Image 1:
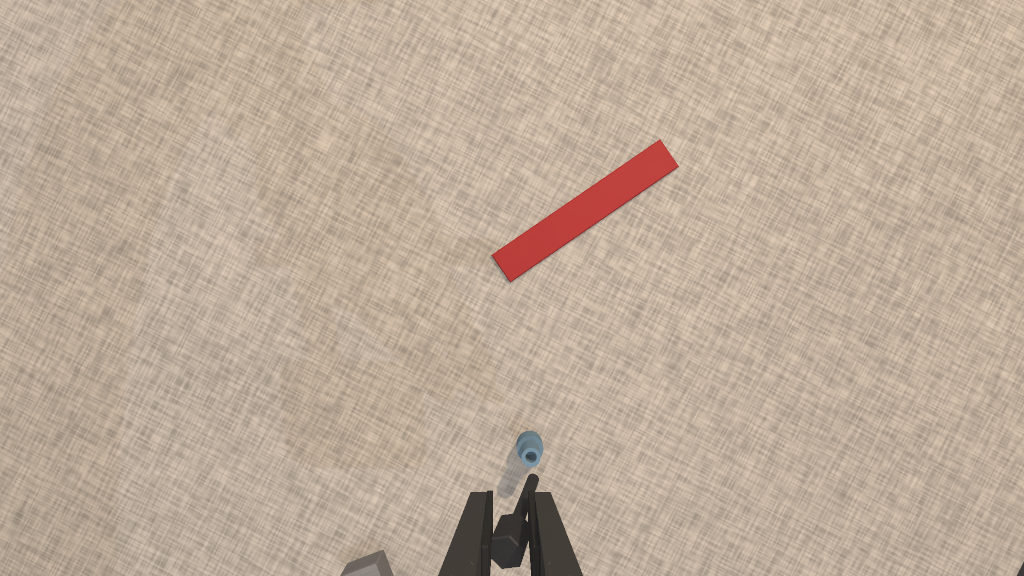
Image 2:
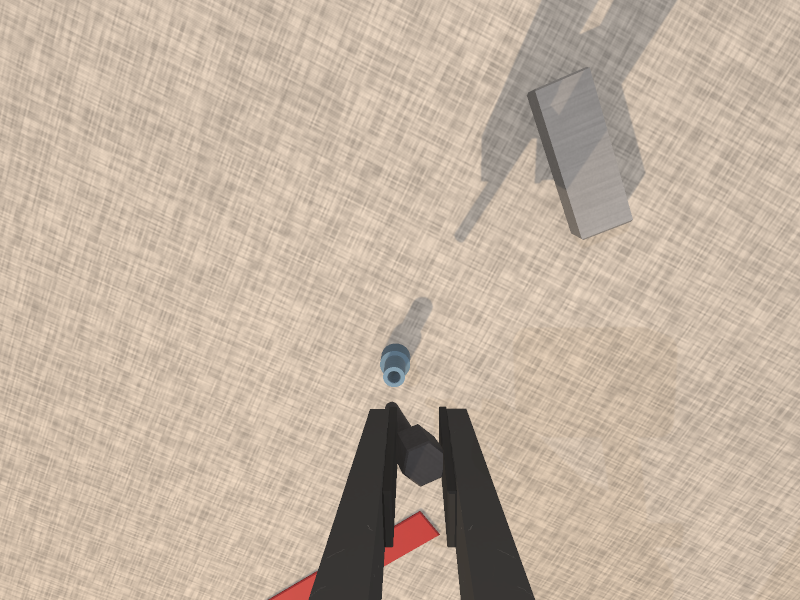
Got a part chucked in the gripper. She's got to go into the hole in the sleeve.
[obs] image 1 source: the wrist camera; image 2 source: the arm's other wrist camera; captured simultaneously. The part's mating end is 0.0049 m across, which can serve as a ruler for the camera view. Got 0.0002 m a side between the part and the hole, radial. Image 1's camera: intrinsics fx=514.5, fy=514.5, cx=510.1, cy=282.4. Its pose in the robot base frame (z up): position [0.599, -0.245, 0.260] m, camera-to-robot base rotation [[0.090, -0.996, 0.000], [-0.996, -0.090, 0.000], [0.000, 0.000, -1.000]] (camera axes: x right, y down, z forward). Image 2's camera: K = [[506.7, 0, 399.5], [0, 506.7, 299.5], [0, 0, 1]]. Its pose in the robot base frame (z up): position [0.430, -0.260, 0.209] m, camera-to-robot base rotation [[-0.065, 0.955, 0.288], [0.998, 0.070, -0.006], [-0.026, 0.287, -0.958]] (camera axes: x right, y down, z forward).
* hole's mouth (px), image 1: [531, 457]
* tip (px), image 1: [533, 479]
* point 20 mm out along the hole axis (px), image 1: [532, 473]
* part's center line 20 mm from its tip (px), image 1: [522, 507]
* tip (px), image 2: [391, 408]
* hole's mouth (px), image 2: [394, 377]
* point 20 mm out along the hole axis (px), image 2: [392, 400]
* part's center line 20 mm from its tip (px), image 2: [403, 428]
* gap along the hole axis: 26 mm
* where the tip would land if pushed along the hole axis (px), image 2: [394, 376]
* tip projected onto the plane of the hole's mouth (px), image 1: [530, 457]
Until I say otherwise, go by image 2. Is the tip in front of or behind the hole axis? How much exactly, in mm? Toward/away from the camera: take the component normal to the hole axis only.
0 mm
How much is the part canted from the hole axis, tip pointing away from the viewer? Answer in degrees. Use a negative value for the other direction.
11
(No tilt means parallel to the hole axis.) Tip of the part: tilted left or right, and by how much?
Left by 13°
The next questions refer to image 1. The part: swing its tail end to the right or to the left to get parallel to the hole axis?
right
